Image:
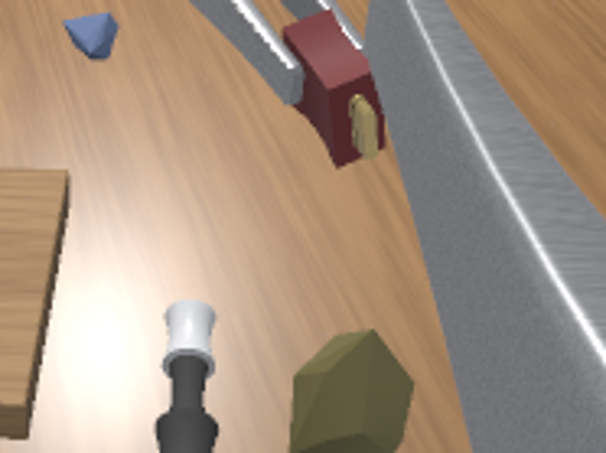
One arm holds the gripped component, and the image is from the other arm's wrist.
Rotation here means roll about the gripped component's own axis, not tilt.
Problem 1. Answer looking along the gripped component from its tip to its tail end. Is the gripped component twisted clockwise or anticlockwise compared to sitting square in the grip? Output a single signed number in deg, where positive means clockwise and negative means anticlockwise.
-10.7

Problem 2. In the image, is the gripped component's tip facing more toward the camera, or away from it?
toward
